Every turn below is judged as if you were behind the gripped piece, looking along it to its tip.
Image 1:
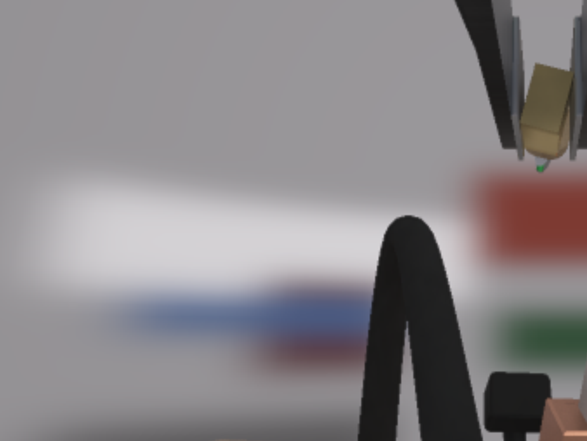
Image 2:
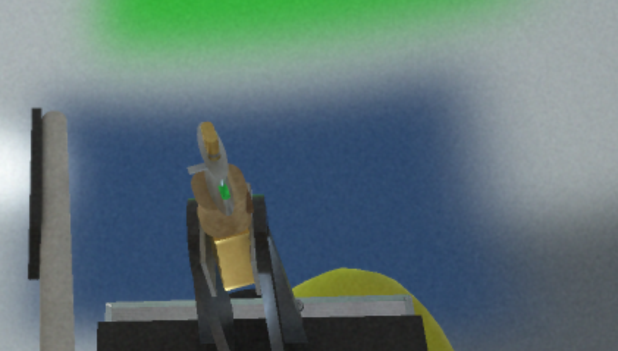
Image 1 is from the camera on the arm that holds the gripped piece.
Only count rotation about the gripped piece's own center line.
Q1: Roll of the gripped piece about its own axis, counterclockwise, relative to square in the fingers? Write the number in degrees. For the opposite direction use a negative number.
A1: -14
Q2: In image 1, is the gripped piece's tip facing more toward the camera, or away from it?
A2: away
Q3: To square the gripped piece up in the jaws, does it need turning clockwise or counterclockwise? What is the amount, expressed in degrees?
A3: counterclockwise, 14°
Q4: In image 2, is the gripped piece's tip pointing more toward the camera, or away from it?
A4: toward
